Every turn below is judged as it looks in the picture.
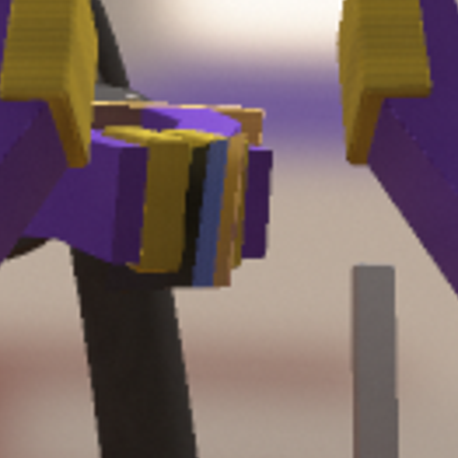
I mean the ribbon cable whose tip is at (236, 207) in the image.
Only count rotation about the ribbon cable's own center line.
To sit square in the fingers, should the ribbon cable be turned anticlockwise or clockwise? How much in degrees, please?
Anticlockwise, 10.5 deg
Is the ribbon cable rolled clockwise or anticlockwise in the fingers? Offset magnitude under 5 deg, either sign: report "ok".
Clockwise
